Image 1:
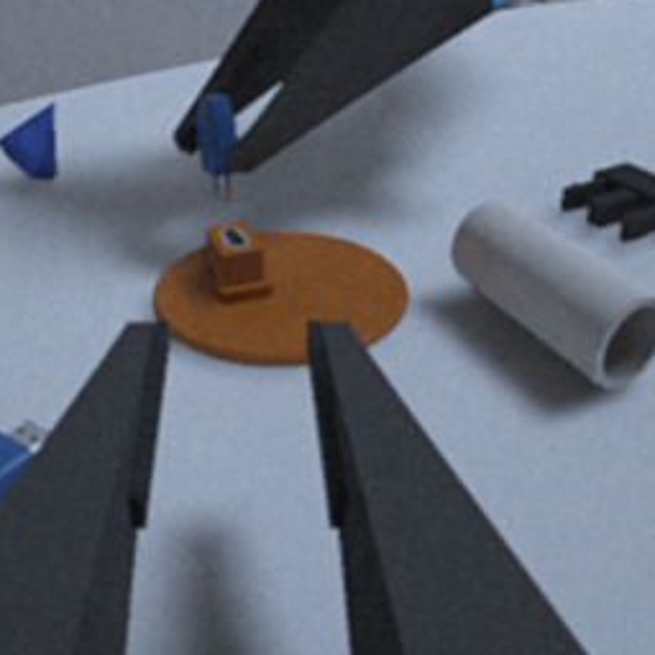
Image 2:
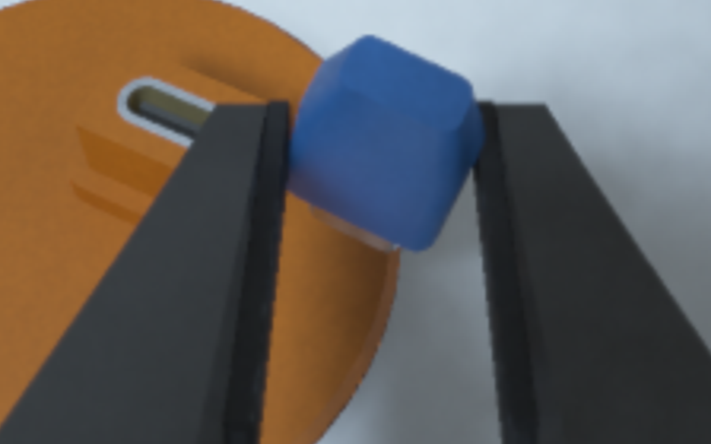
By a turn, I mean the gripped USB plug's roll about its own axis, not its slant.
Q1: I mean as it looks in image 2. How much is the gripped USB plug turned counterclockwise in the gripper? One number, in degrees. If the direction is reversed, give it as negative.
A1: -23.6
